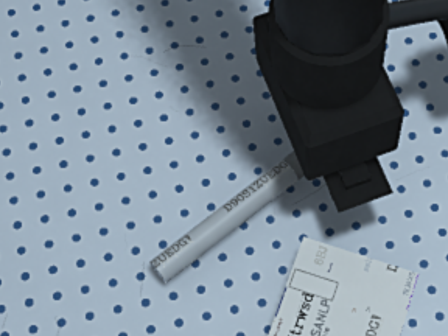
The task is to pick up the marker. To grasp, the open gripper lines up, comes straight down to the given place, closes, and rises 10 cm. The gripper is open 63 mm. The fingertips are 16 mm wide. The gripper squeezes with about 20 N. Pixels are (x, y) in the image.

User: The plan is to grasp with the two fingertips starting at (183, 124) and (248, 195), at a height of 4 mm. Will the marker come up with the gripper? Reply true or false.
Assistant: false
